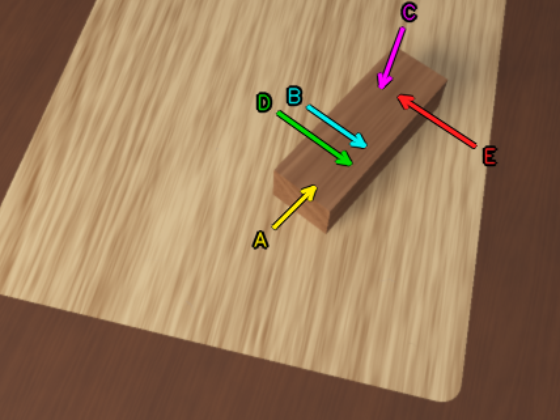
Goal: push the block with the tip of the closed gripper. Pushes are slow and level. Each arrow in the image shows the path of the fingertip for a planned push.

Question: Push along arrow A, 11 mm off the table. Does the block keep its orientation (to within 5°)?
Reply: Yes.
